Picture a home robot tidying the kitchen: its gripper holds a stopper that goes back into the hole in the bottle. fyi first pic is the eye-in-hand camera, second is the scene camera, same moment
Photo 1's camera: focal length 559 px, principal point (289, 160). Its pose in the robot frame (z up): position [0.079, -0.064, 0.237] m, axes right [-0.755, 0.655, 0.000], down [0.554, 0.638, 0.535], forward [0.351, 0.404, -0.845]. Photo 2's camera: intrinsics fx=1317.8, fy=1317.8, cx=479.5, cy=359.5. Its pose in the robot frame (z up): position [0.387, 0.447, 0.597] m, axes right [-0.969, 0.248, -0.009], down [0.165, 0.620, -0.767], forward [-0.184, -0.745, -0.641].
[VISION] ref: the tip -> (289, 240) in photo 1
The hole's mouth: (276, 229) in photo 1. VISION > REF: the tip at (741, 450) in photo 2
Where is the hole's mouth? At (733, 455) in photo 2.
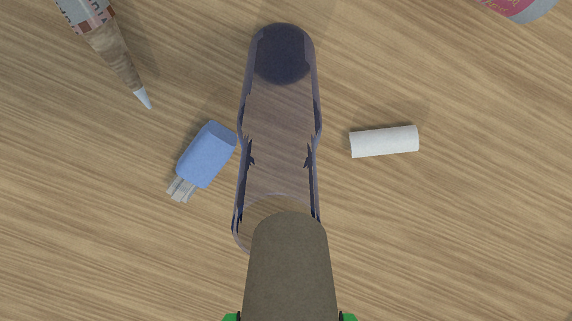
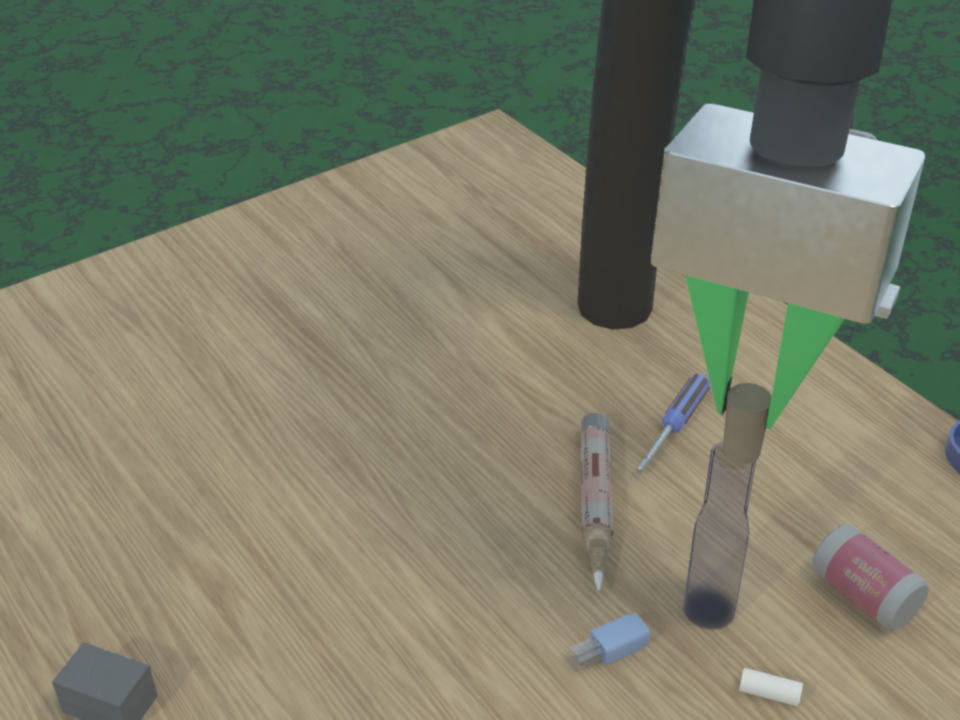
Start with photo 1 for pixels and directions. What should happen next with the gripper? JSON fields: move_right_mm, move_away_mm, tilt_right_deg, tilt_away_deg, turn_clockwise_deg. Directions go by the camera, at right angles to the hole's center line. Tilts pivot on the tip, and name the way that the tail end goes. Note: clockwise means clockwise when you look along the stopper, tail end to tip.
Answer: {"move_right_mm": -3.6, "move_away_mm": 0.1, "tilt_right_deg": 0, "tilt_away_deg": 0, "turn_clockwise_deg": 0}
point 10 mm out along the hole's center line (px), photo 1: (275, 255)
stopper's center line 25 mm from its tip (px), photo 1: (289, 315)
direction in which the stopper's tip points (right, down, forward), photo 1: [0.00, -0.54, 0.84]
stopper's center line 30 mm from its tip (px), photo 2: (748, 407)
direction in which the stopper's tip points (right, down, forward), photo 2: [0.01, 0.77, 0.64]
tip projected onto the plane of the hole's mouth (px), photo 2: (740, 457)
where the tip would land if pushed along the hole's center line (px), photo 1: (289, 229)
